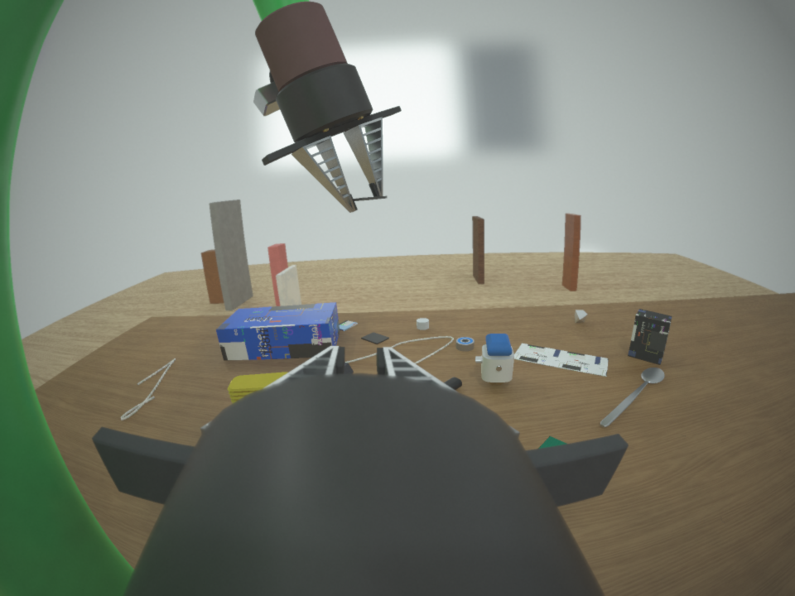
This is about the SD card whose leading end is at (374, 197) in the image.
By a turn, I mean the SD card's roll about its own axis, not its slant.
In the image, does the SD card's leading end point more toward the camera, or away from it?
Toward
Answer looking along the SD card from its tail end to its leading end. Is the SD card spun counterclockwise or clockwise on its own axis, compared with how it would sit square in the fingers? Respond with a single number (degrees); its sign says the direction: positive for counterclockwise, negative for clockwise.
20
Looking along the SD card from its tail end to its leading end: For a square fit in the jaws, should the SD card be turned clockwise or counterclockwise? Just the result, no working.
Clockwise
